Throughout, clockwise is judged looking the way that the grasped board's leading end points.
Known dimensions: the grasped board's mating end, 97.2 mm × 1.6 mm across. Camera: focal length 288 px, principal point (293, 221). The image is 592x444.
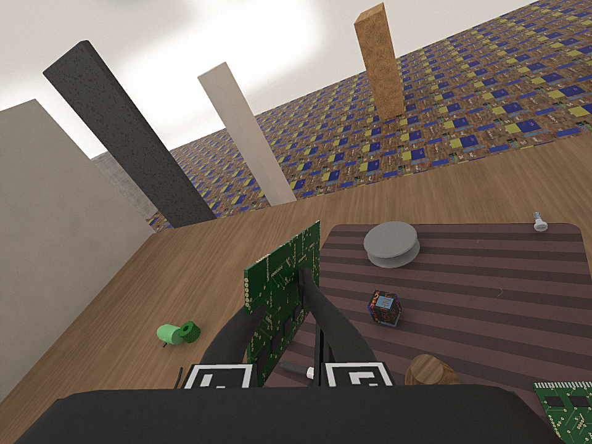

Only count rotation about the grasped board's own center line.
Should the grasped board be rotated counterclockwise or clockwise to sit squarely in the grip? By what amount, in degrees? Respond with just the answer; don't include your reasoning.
21° counterclockwise
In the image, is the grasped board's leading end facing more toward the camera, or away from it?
away
